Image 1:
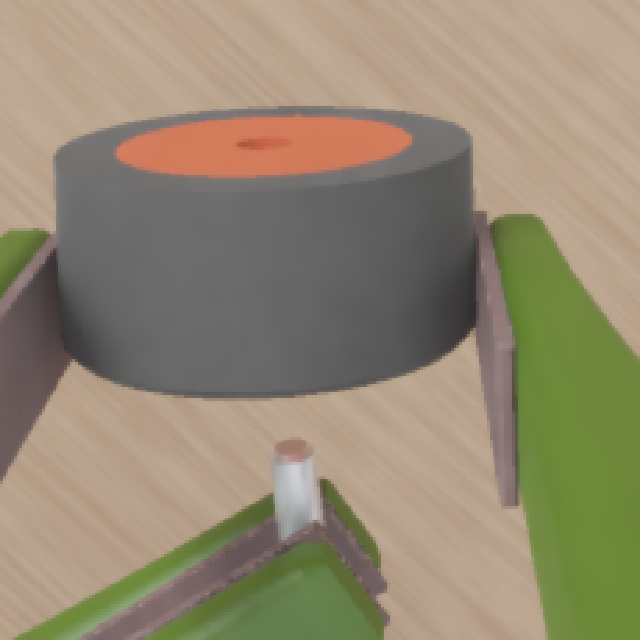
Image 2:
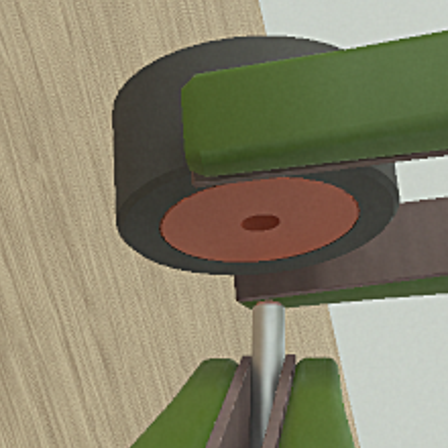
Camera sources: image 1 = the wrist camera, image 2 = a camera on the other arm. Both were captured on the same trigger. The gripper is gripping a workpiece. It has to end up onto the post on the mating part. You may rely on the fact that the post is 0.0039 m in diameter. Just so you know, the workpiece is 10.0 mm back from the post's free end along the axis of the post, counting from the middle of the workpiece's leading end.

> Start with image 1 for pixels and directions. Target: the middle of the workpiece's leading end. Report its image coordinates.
(271, 330)
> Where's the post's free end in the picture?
(290, 446)
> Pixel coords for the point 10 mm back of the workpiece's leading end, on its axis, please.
(267, 212)
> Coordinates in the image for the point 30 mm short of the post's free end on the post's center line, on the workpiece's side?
(247, 104)
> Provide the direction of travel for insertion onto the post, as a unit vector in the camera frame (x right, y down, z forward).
[0.11, 0.98, 0.19]
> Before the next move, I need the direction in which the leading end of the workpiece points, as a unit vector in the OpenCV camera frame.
[0.03, 1.00, 0.08]
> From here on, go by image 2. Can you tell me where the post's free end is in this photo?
(268, 303)
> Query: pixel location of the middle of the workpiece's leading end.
(260, 223)
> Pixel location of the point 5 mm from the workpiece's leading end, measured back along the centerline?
(257, 186)
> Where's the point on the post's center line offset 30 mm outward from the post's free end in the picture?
(272, 76)
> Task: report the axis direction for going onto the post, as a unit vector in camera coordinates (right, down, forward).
[0.01, 0.92, -0.38]
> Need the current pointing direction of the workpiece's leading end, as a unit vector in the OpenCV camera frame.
[0.12, 0.88, -0.45]
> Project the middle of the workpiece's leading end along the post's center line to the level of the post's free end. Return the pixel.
(259, 302)
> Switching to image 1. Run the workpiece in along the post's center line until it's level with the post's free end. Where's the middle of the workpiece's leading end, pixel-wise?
(285, 440)
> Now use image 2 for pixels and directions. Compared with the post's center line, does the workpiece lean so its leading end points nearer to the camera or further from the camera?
nearer
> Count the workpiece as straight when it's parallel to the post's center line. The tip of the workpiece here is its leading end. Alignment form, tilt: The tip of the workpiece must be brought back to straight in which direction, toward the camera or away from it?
The tip must be brought back 5° away from the camera.
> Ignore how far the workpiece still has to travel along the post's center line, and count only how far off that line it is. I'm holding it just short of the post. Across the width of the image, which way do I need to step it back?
To the right.
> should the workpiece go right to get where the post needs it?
yes
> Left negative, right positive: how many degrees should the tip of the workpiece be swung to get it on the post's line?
-6°
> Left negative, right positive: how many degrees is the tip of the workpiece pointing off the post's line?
6°
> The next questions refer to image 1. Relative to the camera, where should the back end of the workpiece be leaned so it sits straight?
Toward the camera
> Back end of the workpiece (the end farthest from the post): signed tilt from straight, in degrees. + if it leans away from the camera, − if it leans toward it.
6°
